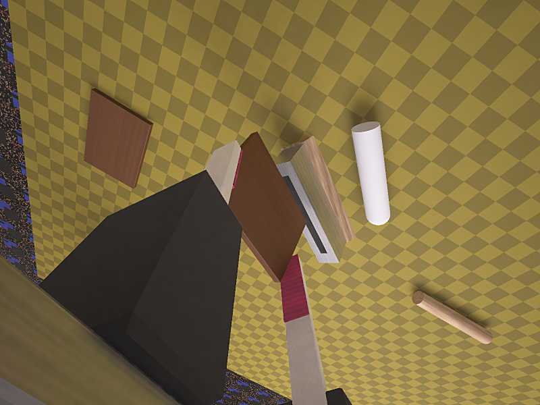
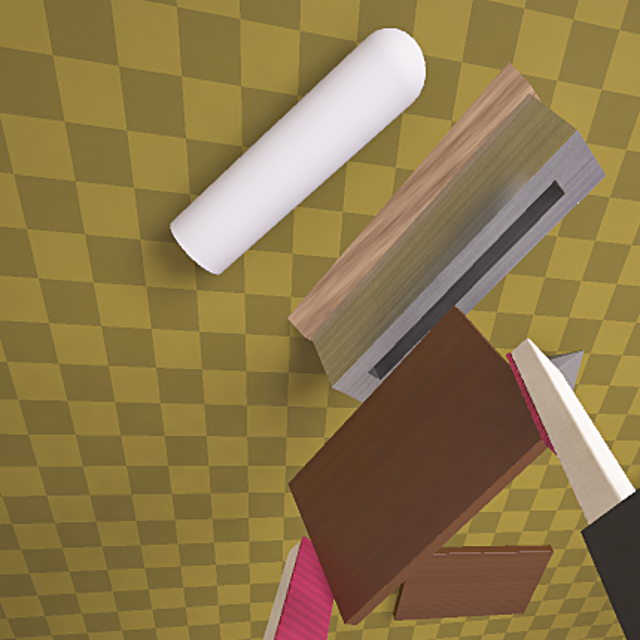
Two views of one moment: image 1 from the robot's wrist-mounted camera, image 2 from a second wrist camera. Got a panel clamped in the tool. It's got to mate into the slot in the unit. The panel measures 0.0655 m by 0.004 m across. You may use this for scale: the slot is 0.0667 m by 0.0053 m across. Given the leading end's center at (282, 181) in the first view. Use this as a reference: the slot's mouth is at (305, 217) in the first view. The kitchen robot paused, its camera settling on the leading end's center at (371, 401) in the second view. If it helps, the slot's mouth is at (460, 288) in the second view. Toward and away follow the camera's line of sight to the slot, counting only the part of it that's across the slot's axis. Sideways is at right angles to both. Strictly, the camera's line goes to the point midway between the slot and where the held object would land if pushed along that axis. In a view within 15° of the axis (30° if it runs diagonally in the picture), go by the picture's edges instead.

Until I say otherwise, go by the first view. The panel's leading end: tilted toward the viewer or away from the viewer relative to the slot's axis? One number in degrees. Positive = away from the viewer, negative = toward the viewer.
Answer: -3

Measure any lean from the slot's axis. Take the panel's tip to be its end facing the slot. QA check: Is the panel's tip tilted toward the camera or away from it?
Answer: The tip is tilted 3° toward the camera.

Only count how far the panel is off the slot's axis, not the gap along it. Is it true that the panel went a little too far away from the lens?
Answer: No

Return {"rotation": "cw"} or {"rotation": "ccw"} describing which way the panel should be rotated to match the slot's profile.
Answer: {"rotation": "ccw"}

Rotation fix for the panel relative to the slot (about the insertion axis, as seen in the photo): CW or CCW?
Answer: CCW

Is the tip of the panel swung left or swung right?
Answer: It's swung left.
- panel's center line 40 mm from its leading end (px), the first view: (251, 232)
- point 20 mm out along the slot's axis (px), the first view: (295, 238)
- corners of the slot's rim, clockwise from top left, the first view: (281, 177), (288, 175), (327, 253), (320, 253)
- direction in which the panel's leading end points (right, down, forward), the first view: [0.40, -0.66, 0.64]
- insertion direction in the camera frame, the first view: [0.43, -0.60, 0.68]
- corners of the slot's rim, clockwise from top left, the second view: (555, 179), (565, 193), (380, 380), (367, 373)
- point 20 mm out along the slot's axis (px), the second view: (494, 335)
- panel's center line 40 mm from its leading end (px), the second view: (438, 514)
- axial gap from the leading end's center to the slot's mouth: 10.3 mm
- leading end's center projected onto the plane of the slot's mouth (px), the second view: (359, 376)
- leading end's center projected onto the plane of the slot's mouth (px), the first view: (288, 172)

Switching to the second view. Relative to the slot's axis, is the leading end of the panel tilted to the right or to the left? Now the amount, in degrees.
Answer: left, 4°
